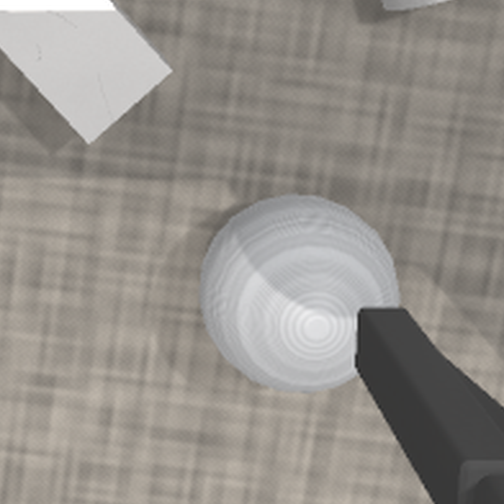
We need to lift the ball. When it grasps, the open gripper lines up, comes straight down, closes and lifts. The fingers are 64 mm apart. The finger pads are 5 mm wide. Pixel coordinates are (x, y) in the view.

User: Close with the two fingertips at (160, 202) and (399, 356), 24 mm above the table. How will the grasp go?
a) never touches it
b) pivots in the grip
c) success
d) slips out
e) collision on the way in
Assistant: c
